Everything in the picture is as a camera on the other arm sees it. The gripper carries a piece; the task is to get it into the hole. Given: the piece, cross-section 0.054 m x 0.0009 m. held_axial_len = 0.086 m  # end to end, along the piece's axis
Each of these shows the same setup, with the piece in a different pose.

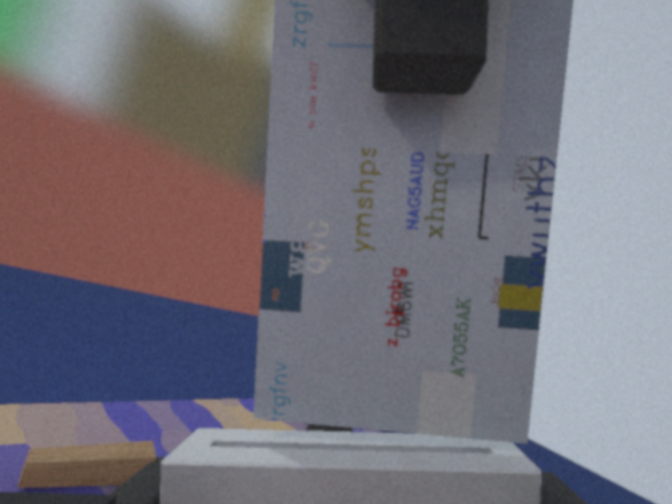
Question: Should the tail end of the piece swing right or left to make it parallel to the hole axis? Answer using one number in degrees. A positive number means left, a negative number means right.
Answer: 3
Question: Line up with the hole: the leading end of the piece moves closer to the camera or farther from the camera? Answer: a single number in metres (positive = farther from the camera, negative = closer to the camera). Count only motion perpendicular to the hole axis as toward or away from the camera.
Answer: -0.0006
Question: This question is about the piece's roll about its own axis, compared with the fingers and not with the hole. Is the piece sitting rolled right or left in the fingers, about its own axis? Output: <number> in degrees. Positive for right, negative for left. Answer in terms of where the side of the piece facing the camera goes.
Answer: -3
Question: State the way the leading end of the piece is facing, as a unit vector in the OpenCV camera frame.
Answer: [-0.07, 1.00, 0.06]

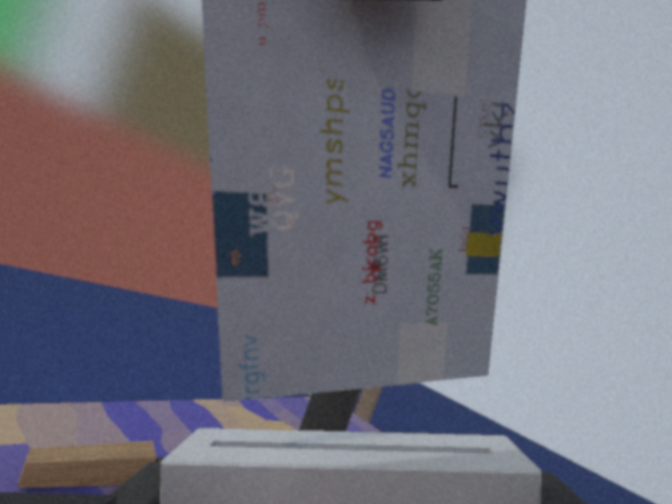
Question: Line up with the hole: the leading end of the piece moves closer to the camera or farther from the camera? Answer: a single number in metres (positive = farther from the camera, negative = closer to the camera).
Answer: -0.0002
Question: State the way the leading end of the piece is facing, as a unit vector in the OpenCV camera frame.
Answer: [-0.02, 0.98, 0.19]

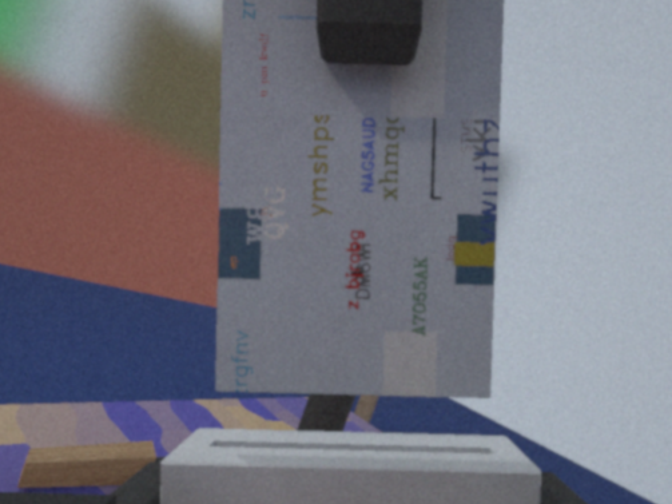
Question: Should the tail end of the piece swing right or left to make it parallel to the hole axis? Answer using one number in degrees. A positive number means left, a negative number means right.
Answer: 0
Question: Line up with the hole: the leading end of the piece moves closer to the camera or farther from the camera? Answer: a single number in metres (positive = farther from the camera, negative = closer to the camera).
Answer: 0.0000
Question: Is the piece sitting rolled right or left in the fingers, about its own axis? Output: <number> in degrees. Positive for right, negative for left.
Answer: 0
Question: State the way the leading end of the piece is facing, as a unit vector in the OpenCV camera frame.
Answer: [-0.03, 1.00, 0.02]

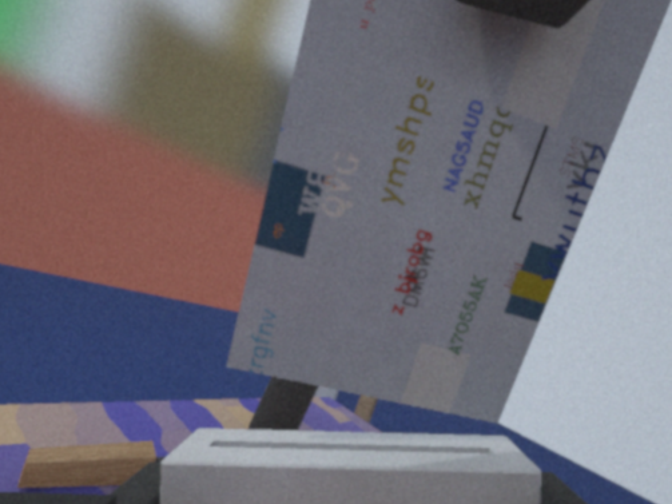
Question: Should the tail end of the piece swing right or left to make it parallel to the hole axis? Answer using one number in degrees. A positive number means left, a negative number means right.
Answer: 15
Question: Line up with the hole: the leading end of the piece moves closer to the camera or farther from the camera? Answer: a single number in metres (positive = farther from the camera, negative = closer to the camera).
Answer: 0.0023
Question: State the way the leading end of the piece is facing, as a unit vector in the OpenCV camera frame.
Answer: [-0.28, 0.94, 0.19]

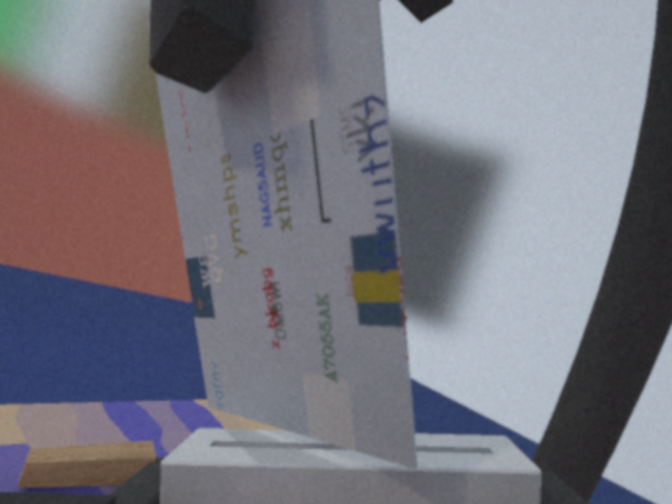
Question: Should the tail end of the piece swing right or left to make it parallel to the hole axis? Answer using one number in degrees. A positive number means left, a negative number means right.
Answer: -8
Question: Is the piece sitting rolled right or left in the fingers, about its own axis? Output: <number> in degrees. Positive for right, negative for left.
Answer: 11
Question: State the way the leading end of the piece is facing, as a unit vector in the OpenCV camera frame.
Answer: [0.10, 0.99, 0.12]

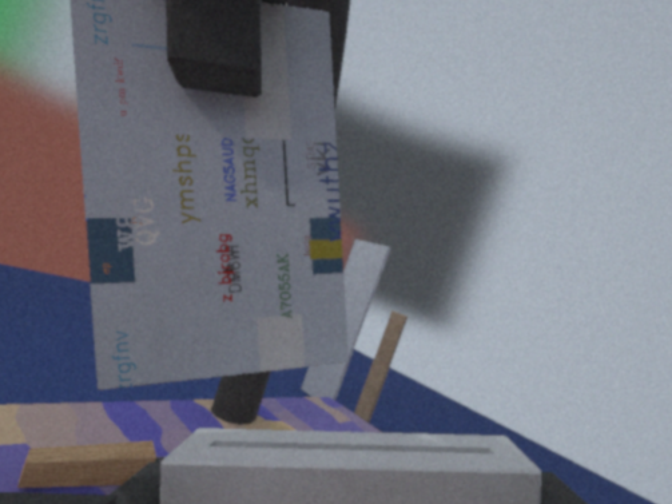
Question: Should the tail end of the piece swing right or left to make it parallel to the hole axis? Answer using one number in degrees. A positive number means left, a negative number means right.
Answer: -5
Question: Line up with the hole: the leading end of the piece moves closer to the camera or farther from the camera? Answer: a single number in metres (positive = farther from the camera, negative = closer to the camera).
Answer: -0.0162
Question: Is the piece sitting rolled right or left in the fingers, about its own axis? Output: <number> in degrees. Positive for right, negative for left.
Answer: 0
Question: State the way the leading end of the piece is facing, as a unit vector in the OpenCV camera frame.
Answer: [0.06, 1.00, 0.02]
